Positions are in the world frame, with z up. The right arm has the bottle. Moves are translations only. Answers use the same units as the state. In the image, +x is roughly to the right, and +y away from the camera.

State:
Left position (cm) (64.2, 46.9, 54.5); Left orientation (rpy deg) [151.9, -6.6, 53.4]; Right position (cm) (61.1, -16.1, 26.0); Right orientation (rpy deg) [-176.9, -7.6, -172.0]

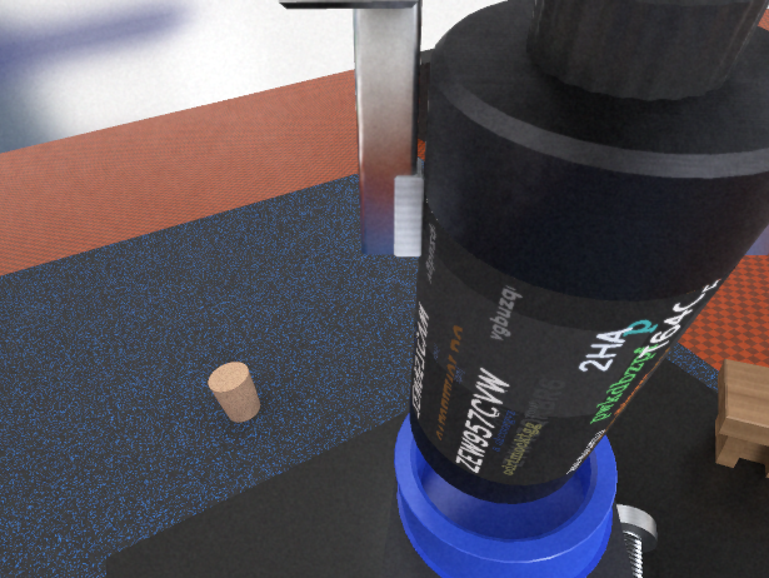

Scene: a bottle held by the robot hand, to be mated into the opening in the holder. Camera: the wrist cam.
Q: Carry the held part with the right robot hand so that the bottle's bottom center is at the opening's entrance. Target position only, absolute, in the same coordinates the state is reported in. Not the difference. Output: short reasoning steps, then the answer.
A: Now at (61.1, -16.1, 26.0)
Move by (0.2, 0.1, -2.2)
x: 61.1 + 0.2 = 61.3
y: -16.1 + 0.1 = -16.0
z: 26.0 - 2.2 = 23.8
So: (61.3, -16.0, 23.8)
